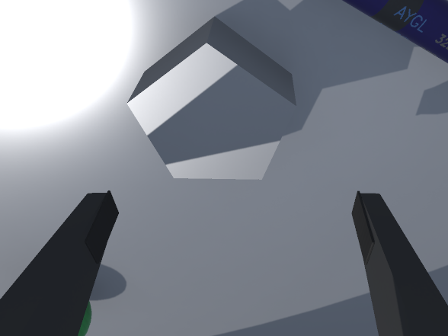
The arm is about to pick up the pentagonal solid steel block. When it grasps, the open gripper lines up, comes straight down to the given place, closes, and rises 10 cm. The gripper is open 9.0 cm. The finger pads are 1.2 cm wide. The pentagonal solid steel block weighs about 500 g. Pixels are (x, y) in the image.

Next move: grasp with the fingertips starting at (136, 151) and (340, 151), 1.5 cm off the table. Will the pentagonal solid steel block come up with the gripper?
Yes
